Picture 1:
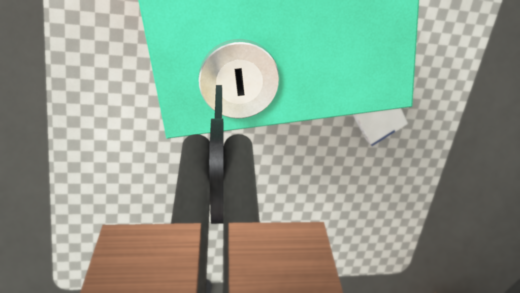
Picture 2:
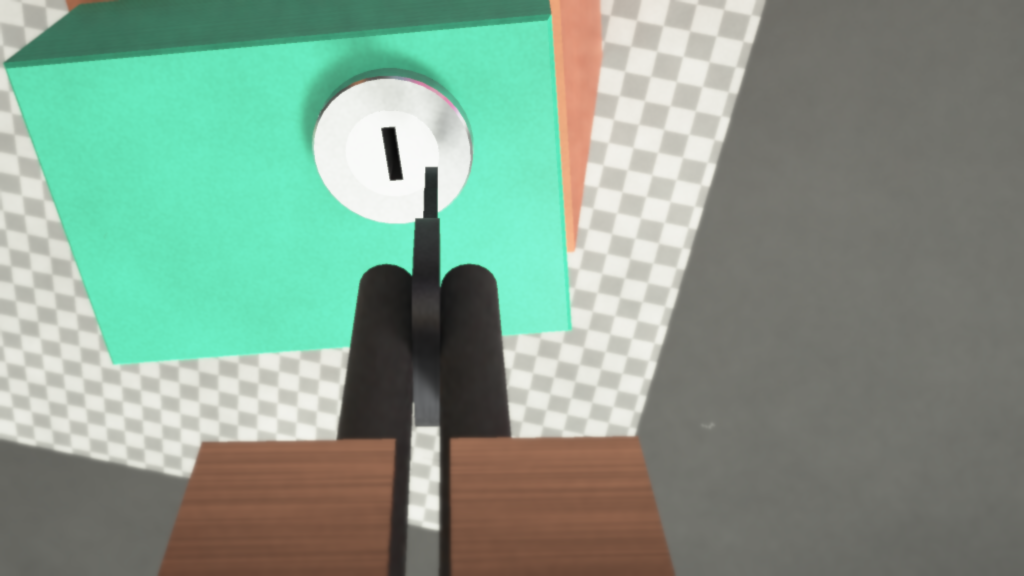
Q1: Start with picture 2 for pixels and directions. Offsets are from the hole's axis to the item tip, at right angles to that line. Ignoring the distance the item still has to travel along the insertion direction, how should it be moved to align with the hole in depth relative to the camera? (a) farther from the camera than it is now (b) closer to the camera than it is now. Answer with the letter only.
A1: a

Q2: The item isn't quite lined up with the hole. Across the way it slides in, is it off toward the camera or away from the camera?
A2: toward

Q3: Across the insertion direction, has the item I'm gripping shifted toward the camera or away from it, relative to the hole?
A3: It has shifted toward the camera.

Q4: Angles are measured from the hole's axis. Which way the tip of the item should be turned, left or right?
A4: It should be turned to the right.

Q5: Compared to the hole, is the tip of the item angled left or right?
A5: Left.

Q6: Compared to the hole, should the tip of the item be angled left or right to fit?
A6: Right.

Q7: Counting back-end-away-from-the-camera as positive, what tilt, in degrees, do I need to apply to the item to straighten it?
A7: 2 degrees

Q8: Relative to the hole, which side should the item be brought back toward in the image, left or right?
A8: Left

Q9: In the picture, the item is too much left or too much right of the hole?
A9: Too much right

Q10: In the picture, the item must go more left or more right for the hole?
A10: More left

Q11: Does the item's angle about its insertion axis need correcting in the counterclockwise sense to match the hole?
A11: Yes.

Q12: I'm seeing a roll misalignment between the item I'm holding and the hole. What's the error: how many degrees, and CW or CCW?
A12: 7° CW
